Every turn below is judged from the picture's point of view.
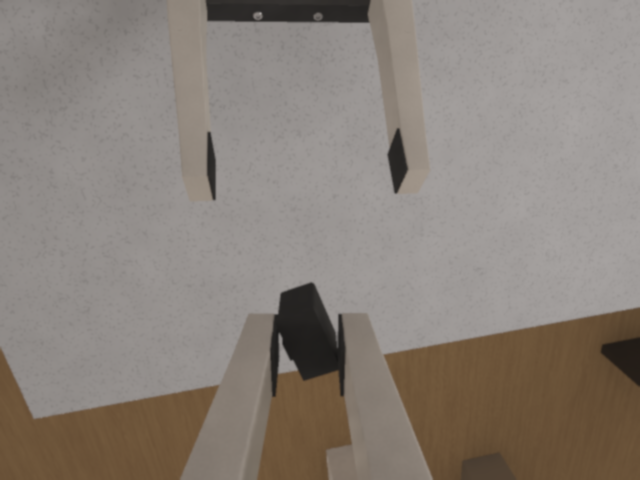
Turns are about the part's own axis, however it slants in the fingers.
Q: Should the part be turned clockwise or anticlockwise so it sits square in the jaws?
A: clockwise

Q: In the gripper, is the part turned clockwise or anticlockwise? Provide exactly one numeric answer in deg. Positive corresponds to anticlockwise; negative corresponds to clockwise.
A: 21
